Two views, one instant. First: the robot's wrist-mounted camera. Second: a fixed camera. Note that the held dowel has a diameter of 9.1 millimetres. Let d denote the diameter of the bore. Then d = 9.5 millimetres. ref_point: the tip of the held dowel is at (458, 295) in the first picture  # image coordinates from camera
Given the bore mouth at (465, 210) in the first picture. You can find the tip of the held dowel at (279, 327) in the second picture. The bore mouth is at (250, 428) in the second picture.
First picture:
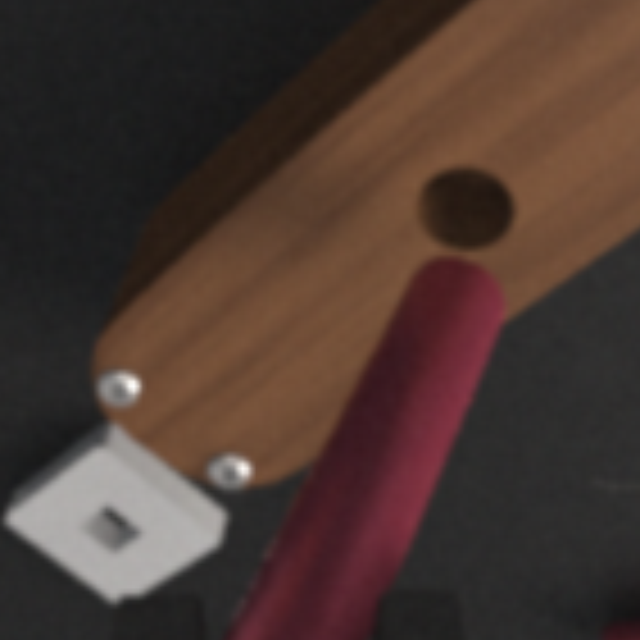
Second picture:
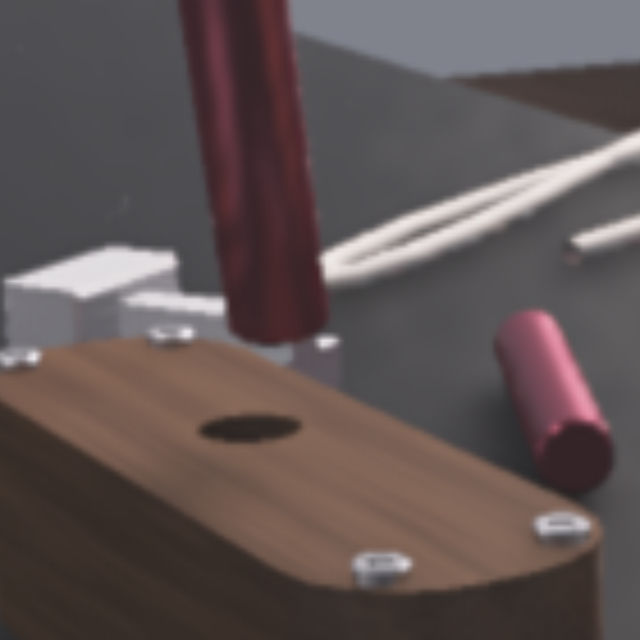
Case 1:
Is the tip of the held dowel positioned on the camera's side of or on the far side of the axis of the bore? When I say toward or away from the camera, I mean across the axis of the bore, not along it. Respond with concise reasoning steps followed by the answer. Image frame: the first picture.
The first picture: tip at (458, 295), bore at (465, 210)
The second picture: tip at (279, 327), bore at (250, 428)
Let g be the gap along the axis, d the offset away from the first picture's camera, and s the offset to the right in the first picture
s ≈ -0.1 mm
In the first picture it looks 7.8 mm out along the axis: 0.52 g + 0.86 d = 7.8
In the second picture it looks 8.8 mm out along the axis: 0.96 g - 0.11 d + 0.26 s = 8.8
Solving: g = 9.6 mm, d = 3.3 mm
Answer: Far side
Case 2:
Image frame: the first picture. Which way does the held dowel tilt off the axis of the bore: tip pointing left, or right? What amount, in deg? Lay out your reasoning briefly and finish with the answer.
Tip at (458, 295)
30 mm back along its center line: (357, 511)
If it were straight, that would be at (438, 525)
The difference has a component of 82.2 px left
At about 13.3 px/mm, that's 82.2 / 13.3 = 6.2 mm
Its rear end leans asin(6.2 / 30) = 12° that way, so its tip points right
Answer: Right, 12 degrees
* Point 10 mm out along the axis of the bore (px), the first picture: (460, 267)
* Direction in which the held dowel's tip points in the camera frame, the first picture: [0.34, -0.72, 0.60]
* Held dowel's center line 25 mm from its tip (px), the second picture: (241, 59)
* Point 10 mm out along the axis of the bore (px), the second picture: (244, 320)
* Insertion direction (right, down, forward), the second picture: [0.00, 0.95, 0.31]
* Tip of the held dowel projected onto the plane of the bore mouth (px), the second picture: (285, 430)
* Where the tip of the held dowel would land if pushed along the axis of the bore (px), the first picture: (462, 239)
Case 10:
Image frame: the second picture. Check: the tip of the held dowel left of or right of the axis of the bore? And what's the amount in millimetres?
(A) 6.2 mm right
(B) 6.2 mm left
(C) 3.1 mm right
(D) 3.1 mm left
C
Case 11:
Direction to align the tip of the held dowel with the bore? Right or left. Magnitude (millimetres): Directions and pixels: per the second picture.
Left, 3.1 mm
